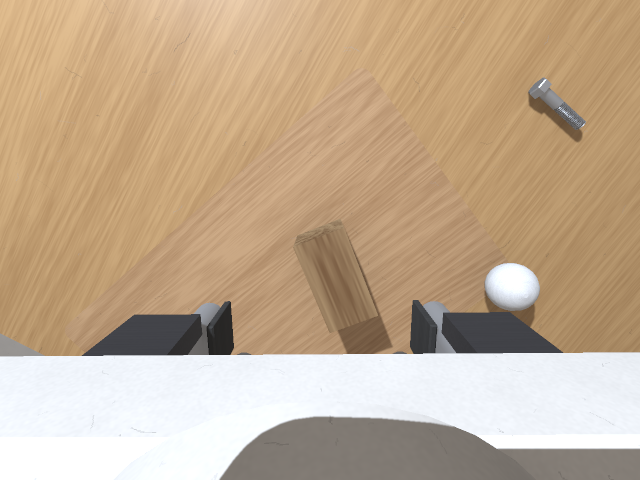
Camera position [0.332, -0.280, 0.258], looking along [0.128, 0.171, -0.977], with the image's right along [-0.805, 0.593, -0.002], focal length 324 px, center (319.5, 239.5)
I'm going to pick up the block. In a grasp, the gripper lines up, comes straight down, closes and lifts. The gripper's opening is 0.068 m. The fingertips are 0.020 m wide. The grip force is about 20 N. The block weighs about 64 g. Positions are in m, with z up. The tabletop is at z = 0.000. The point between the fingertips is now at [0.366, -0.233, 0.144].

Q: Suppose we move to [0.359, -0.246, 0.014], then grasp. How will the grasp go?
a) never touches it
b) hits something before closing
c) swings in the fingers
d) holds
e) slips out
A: d

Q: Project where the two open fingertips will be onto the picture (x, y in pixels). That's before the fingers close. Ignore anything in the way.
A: [273, 228] and [362, 227]

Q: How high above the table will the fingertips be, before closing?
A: 0.014 m
